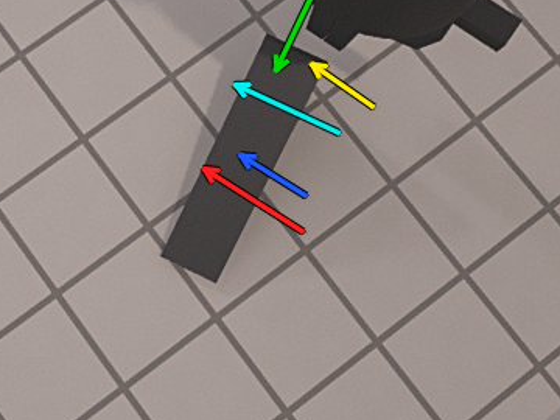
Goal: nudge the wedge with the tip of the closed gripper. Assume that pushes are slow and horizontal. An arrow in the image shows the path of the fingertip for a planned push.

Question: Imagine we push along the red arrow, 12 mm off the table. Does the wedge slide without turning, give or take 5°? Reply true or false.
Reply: false
